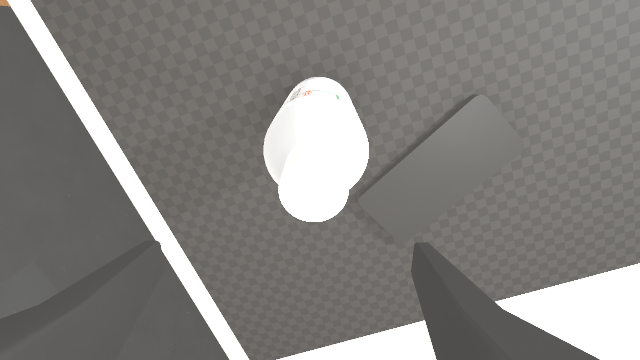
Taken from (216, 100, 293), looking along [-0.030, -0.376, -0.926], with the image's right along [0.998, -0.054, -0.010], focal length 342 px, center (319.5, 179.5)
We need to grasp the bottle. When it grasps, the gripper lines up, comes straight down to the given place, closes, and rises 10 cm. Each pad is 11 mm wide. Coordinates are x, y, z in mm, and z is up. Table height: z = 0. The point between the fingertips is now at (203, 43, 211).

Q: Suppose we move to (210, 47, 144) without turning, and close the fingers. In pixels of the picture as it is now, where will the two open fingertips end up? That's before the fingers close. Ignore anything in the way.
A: (238, 163) and (392, 164)

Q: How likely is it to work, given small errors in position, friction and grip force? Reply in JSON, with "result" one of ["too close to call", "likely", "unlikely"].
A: {"result": "likely"}
